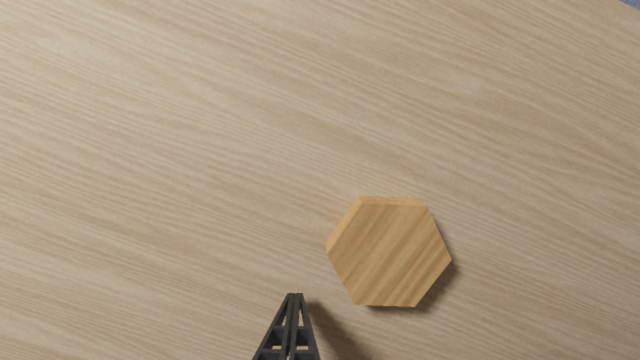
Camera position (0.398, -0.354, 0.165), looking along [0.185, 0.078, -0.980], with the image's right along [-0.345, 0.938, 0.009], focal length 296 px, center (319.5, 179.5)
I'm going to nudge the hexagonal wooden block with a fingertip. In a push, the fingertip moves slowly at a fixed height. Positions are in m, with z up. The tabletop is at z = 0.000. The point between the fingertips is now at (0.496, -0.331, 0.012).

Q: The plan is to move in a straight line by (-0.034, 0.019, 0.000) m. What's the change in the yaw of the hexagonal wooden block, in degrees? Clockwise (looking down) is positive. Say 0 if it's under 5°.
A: 10

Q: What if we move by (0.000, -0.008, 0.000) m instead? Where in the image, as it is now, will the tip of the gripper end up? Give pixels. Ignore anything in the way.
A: (282, 293)

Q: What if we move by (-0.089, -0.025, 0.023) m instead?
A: (304, 138)

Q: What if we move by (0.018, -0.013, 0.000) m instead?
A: (262, 317)
